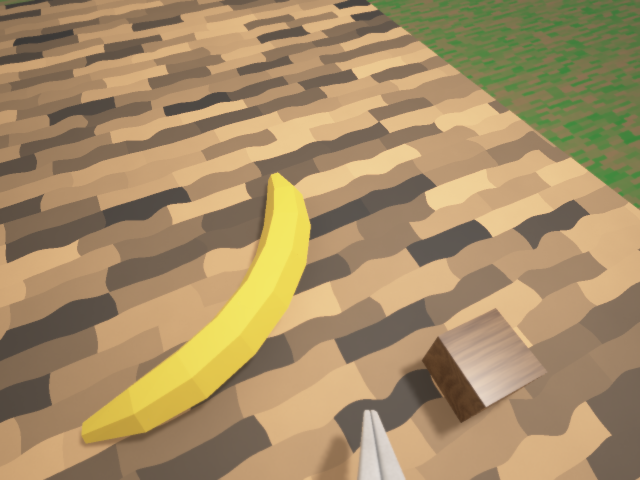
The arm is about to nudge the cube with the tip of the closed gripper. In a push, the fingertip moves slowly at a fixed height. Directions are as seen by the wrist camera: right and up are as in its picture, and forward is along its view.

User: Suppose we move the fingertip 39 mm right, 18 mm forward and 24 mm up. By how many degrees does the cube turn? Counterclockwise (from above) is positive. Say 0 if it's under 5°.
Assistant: -17
